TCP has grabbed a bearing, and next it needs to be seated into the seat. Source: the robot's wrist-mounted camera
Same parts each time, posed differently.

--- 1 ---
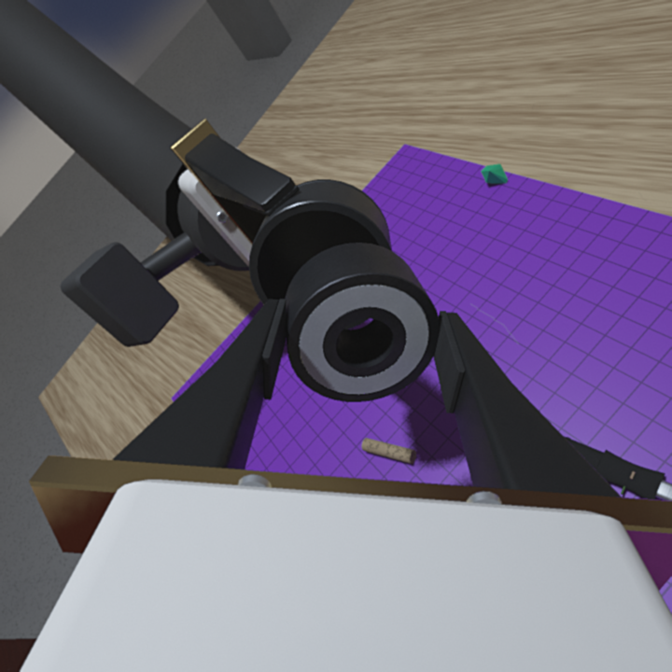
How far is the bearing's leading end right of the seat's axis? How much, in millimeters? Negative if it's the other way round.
11
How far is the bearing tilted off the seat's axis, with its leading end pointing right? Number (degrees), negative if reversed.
-10
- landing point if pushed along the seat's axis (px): (353,285)
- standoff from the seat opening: 15 mm

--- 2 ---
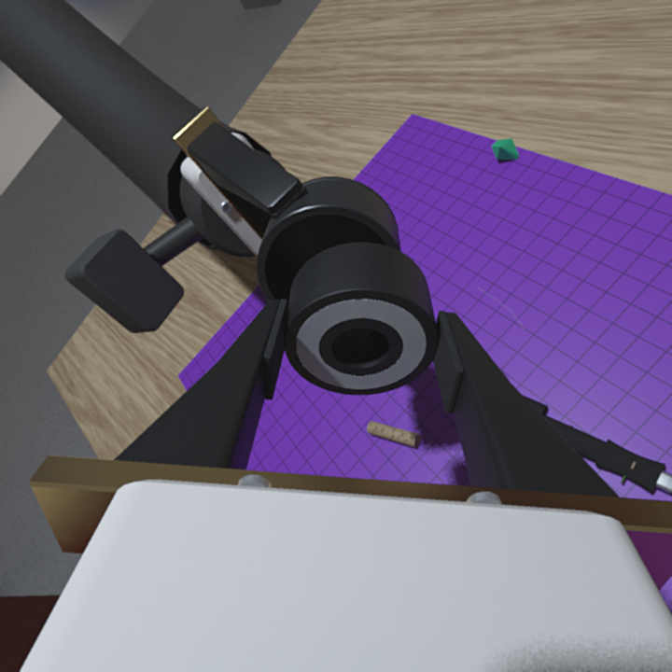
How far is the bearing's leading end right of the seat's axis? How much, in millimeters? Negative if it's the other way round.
10
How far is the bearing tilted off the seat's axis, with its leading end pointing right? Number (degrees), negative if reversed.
-2
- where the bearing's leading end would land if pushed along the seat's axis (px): (359,279)
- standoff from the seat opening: 13 mm

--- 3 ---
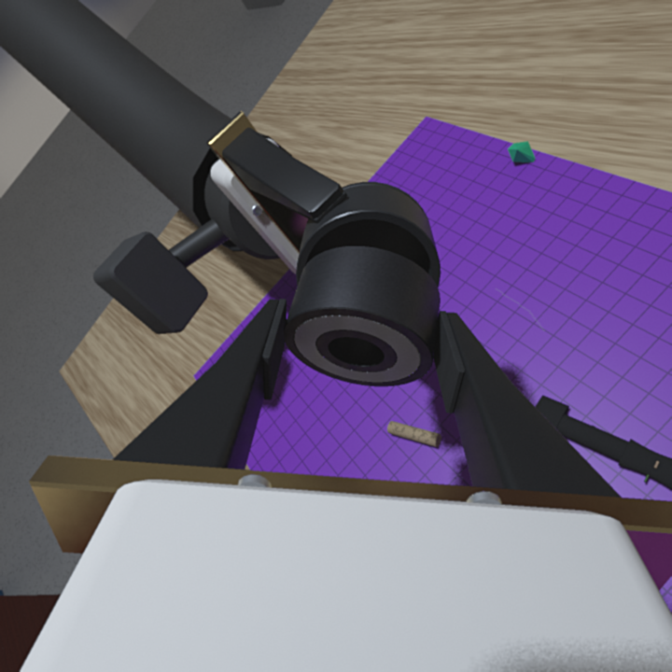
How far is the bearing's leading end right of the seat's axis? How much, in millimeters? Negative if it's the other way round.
0
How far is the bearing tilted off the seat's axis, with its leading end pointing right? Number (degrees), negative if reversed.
11
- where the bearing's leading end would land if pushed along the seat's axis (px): (368,268)
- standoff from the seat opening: 16 mm

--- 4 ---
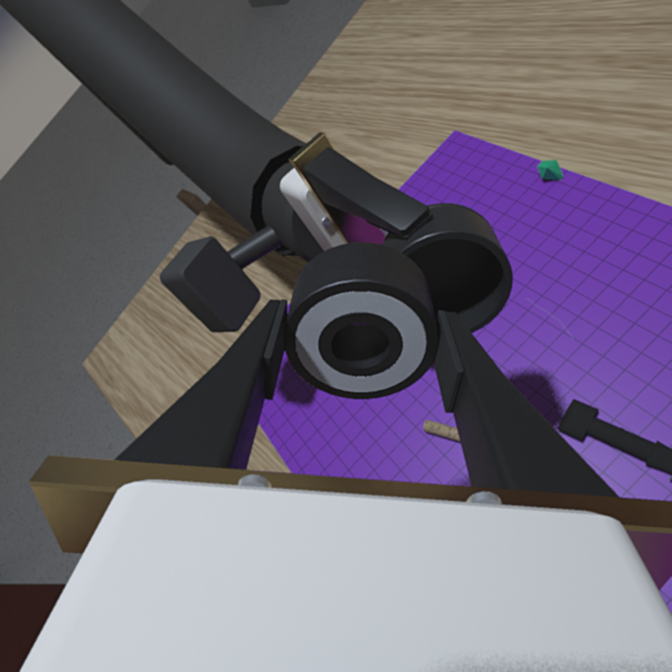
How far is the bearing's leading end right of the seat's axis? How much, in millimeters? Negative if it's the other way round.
-28
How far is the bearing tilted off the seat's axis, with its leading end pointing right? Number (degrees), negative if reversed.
0
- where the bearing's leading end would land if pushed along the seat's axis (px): (361,258)
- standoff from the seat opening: 29 mm

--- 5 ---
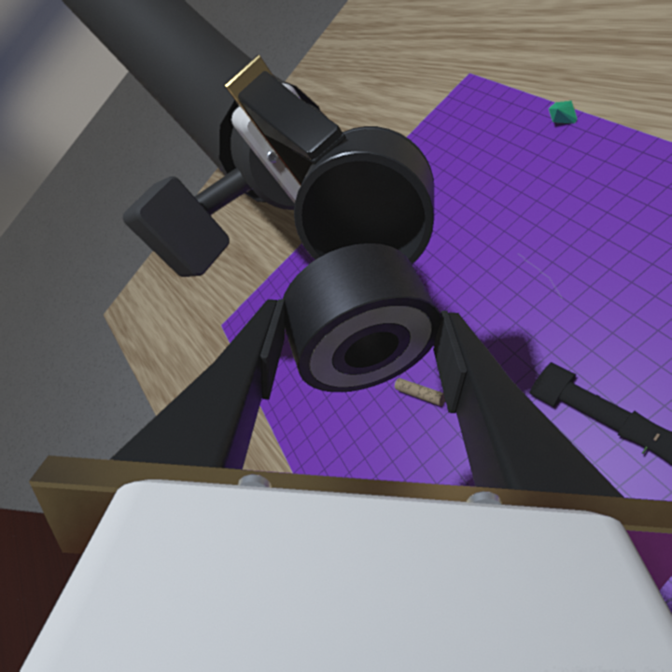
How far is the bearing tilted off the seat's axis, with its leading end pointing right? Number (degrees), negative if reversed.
-28
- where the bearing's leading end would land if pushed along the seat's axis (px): (362,243)
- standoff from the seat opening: 32 mm

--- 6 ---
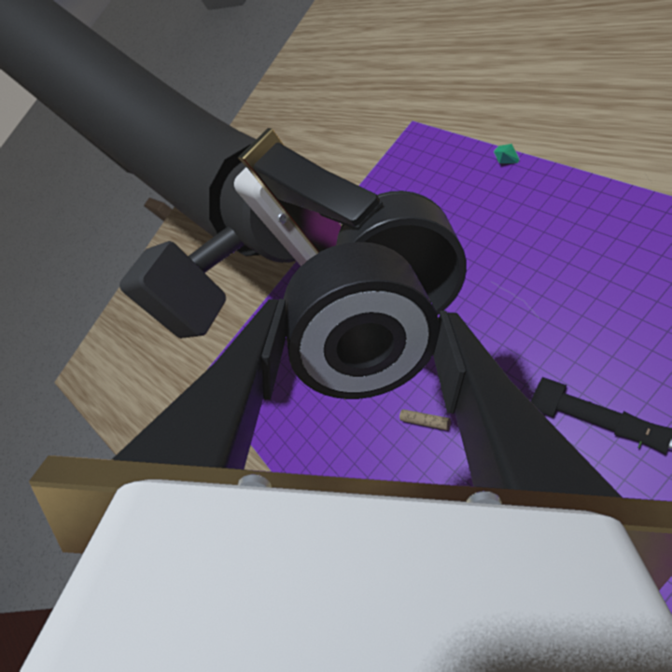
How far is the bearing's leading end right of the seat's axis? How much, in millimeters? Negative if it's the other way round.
-18
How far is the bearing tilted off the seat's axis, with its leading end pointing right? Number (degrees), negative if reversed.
-7
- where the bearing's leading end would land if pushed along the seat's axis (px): (347,255)
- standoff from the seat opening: 30 mm

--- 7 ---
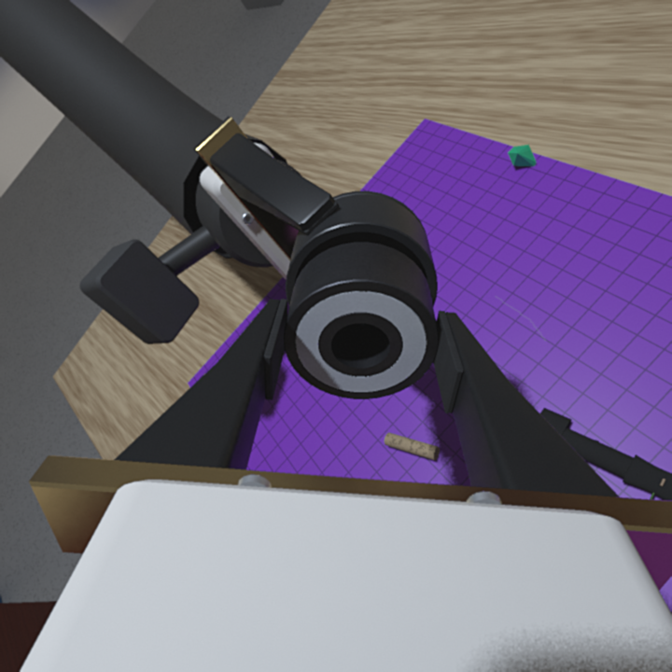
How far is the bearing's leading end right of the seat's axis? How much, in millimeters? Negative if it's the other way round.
0
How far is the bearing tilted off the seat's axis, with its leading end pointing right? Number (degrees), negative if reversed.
0
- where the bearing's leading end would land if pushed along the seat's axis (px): (360,293)
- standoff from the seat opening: 6 mm

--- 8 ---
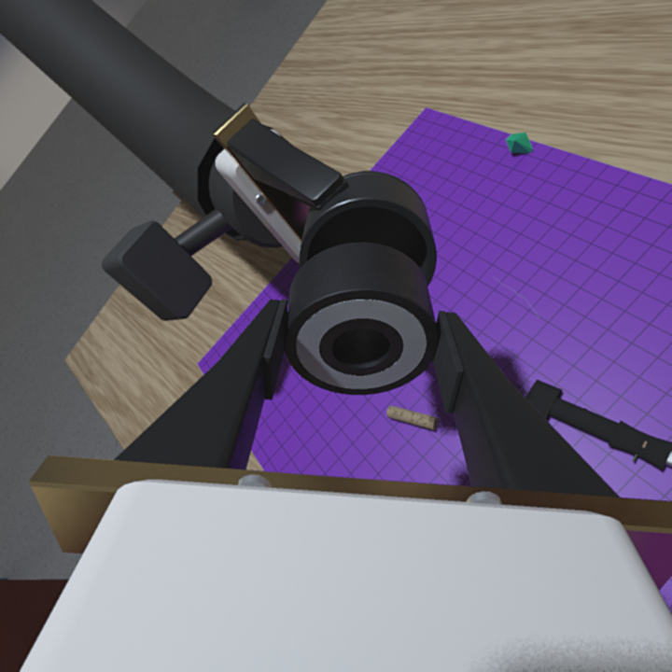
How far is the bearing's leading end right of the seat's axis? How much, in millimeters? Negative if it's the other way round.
-3
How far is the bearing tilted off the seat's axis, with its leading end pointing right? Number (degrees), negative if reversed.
-3
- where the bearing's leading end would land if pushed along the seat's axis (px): (359,259)
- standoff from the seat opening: 25 mm
